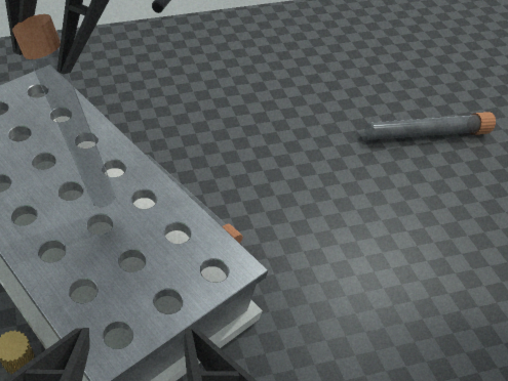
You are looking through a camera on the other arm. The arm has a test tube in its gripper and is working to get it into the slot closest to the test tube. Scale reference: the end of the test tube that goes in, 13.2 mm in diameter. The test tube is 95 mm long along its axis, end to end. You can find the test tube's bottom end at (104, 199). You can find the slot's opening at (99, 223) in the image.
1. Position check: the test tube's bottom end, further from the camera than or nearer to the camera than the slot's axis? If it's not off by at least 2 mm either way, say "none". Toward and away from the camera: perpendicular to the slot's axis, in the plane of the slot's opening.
further

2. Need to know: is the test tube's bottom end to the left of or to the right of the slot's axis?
right

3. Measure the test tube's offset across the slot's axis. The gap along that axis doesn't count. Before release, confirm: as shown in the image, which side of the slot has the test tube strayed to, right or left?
Right

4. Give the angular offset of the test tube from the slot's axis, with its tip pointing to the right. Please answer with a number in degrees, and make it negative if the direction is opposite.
13.1

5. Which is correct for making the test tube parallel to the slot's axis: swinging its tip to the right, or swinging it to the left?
left

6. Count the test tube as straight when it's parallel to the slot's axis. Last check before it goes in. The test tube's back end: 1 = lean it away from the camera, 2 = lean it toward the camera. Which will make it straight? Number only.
2

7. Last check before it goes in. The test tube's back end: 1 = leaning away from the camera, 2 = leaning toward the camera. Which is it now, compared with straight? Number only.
1
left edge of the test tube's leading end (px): (93, 202)
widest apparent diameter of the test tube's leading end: 22 px
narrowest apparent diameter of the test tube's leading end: 13 px
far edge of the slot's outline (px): (98, 213)
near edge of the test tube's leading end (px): (104, 206)
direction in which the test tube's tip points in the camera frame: [0.25, 0.68, 0.69]
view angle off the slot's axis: 38.6°
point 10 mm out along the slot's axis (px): (98, 212)
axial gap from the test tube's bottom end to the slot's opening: 13.4 mm
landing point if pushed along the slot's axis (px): (105, 215)
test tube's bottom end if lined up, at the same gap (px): (97, 208)
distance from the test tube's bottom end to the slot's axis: 6.6 mm
